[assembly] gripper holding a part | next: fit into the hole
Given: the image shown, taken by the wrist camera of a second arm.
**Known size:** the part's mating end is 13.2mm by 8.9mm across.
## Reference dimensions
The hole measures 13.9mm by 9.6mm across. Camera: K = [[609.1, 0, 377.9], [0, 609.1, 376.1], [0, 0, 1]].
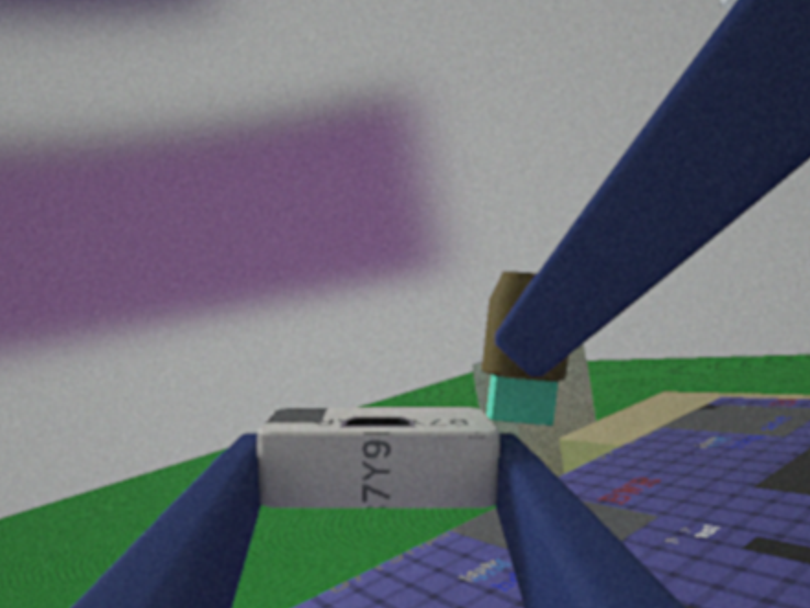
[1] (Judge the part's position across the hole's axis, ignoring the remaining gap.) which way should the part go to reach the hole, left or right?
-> left

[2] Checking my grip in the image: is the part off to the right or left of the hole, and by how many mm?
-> Right, 30.3 mm

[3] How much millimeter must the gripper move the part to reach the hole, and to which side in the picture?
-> 30.3 mm to the left

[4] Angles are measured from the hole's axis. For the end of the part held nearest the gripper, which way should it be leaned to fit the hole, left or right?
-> left

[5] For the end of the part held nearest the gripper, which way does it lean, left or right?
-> right
